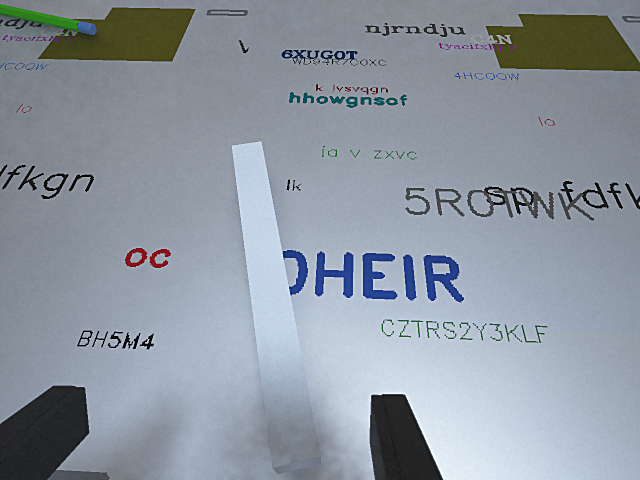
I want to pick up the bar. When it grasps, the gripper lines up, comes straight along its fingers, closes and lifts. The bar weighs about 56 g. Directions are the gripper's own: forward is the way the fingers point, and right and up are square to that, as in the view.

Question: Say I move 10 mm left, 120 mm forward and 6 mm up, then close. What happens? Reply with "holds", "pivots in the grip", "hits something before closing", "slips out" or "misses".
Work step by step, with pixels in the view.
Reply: Open fingertips: (204, 260) and (326, 262)
Their height above the table: 9 mm
Way in: clear.
The fingers overlap it by 24 mm from their tips.
Width at the pads: 22 mm
Once gripped, the pads press on it head-on.
Weight: about 56 g
Center of mass: (268, 275)
The pads can hold that.
Answer: holds
